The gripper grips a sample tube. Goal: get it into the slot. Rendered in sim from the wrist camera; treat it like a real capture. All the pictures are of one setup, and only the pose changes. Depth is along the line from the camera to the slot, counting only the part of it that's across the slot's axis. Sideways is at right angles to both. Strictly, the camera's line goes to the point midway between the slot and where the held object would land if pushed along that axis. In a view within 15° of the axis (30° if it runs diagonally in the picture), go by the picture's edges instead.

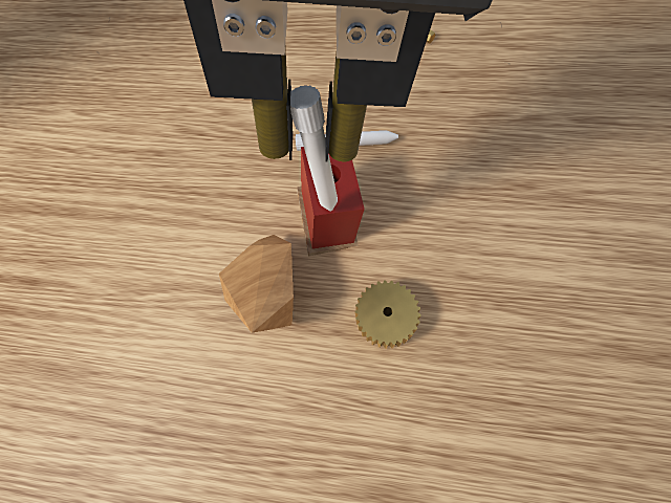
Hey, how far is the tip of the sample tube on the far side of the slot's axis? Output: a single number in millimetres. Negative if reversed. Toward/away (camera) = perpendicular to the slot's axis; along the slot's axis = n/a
-24
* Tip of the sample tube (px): (330, 209)
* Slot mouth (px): (329, 173)
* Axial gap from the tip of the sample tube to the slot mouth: 3 mm

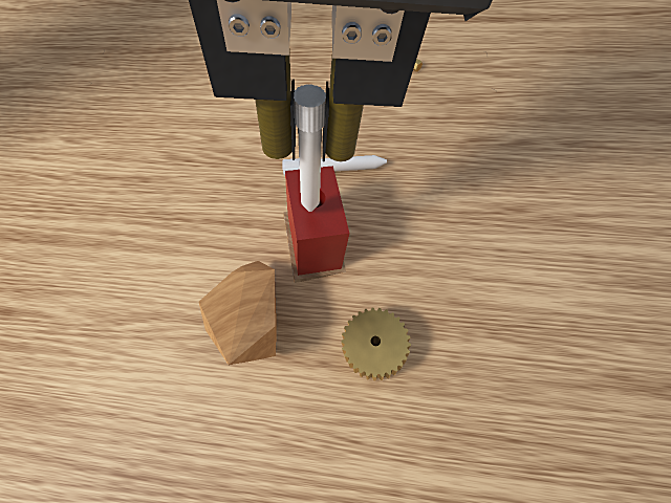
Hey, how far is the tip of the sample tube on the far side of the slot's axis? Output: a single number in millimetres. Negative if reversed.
-10
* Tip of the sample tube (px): (310, 209)
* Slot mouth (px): (313, 197)
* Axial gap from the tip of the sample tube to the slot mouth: 3 mm

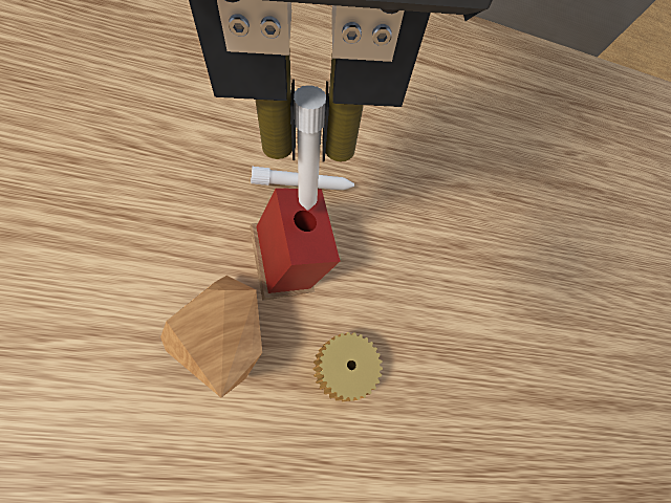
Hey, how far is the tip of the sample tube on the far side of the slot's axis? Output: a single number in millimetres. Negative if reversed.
3
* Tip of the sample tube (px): (307, 208)
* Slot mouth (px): (305, 220)
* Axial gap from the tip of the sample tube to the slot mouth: 7 mm

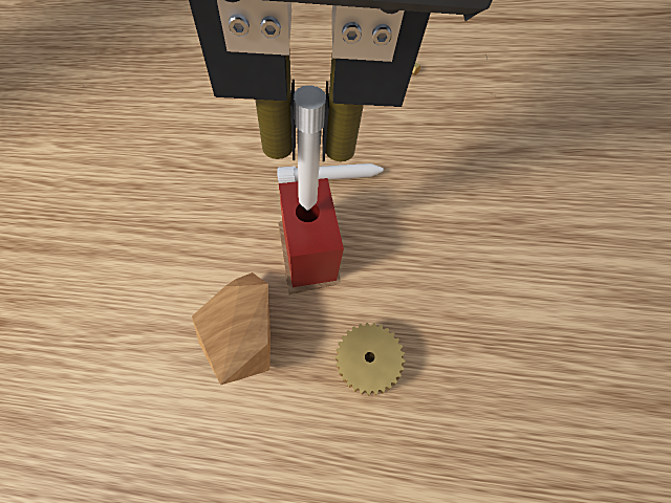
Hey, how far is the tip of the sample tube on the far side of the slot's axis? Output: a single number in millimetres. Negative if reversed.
0
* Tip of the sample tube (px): (307, 208)
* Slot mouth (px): (307, 211)
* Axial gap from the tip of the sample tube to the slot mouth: 4 mm

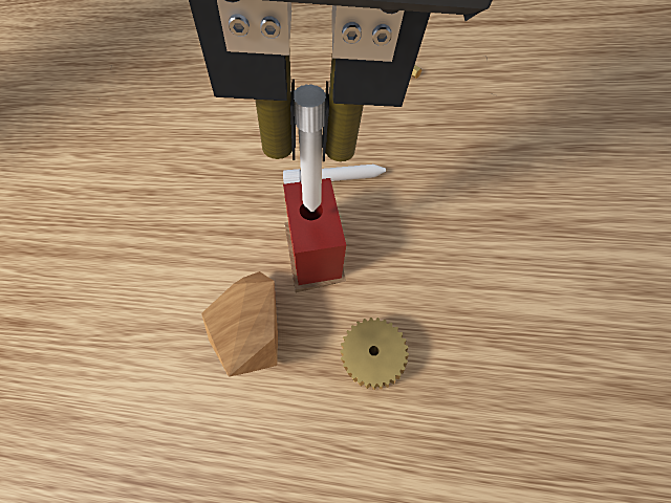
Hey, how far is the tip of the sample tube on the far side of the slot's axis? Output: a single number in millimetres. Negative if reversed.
-6
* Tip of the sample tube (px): (312, 209)
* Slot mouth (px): (311, 210)
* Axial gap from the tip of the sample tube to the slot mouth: 9 mm

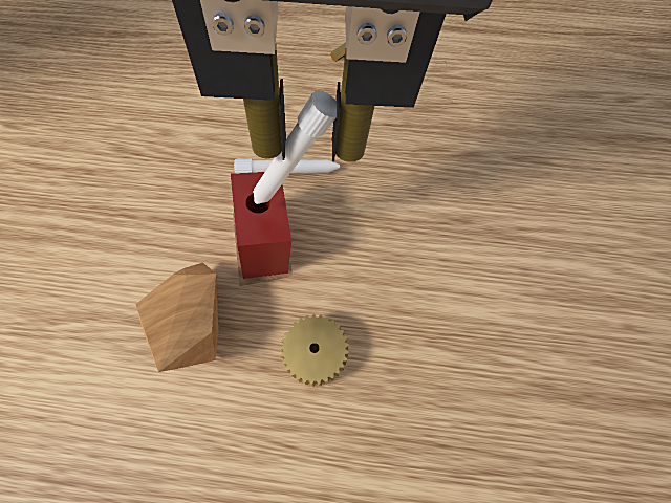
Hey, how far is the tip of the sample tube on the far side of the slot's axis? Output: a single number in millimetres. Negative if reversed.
-6
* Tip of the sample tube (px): (256, 202)
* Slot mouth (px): (257, 202)
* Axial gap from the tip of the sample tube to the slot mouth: 9 mm

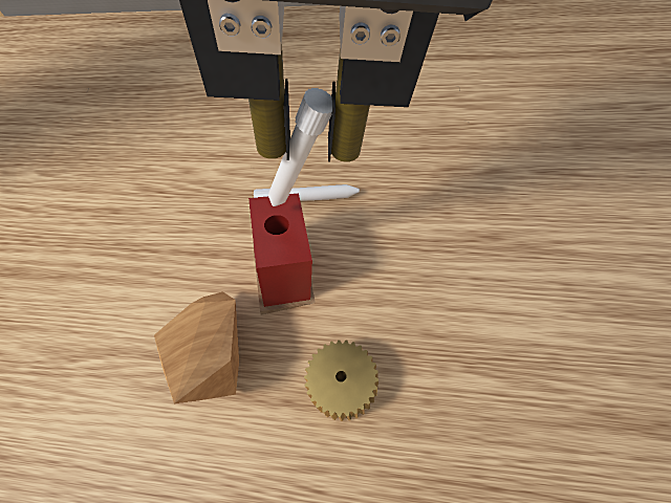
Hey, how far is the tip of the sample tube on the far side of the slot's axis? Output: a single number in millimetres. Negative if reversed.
7
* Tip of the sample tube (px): (274, 204)
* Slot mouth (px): (276, 224)
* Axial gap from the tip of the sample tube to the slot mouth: 8 mm

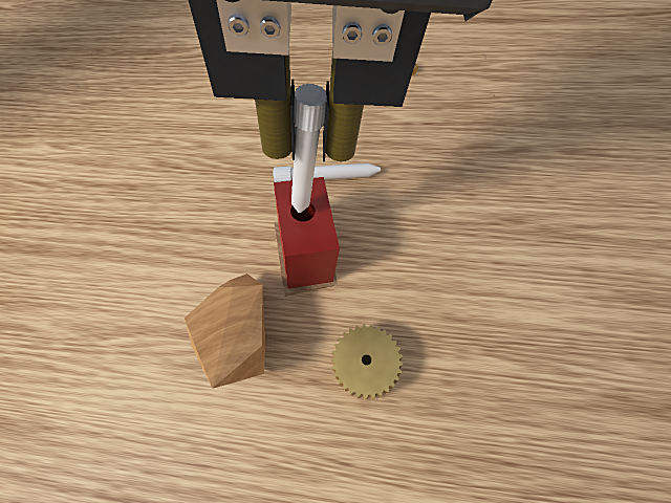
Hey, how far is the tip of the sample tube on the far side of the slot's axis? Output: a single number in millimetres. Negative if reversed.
0
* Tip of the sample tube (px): (299, 211)
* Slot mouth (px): (302, 210)
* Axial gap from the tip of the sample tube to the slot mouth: 0 mm
